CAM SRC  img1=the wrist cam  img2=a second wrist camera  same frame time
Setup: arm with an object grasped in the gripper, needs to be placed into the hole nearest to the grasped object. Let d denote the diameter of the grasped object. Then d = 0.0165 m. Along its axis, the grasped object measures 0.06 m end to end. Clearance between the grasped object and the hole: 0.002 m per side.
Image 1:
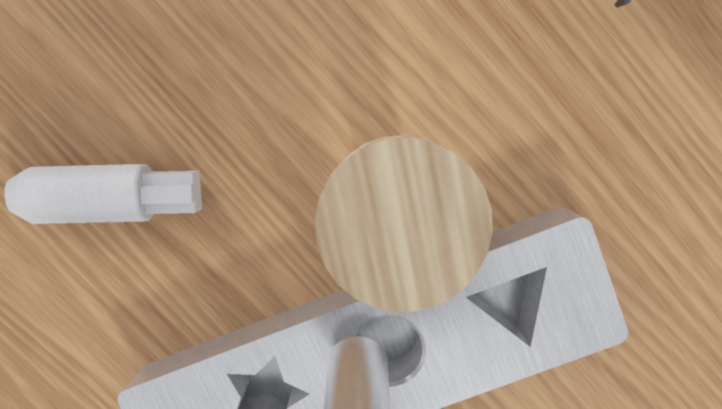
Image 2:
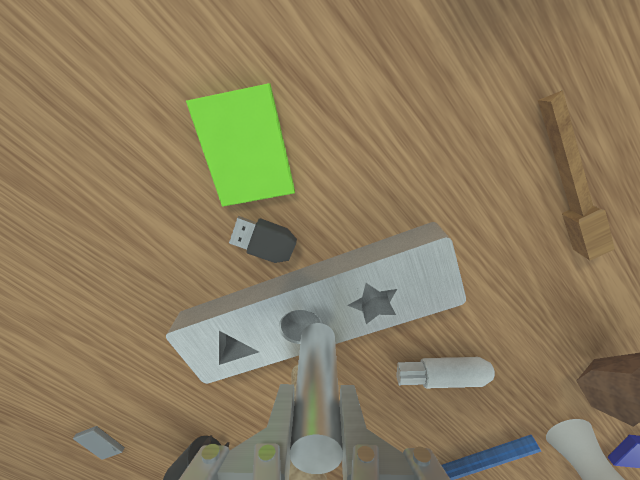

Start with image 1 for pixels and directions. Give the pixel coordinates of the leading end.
[357, 362]
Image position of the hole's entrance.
[387, 351]
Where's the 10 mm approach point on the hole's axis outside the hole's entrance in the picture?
[388, 366]
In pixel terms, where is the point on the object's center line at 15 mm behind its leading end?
[357, 397]
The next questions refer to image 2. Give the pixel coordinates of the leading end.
[317, 337]
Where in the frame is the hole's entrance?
[300, 327]
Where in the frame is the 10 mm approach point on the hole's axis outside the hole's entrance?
[300, 341]
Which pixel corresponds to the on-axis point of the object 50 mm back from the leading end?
[316, 427]
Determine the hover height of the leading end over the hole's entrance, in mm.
7 mm
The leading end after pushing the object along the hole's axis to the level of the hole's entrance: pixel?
[317, 327]
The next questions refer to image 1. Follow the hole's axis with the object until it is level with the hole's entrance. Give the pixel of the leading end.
[358, 350]
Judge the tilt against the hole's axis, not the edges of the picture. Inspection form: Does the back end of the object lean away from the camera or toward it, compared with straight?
The back end leans 8° away from the camera.
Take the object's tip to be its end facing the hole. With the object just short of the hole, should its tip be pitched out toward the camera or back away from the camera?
Back away from the camera
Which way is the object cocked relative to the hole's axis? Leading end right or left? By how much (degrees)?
Left, 1 deg
